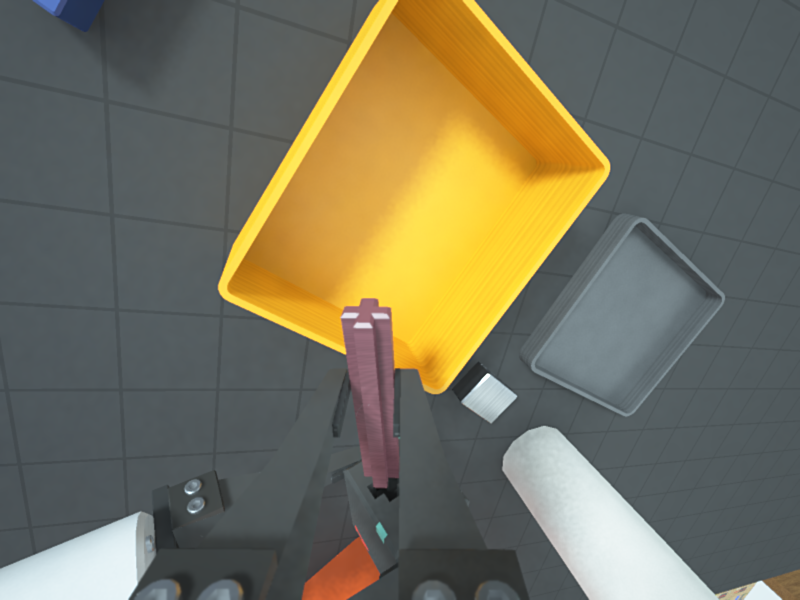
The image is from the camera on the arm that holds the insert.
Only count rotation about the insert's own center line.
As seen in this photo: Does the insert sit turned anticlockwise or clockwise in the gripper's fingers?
clockwise

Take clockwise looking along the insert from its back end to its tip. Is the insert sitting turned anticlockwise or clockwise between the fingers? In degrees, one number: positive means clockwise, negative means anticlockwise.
4
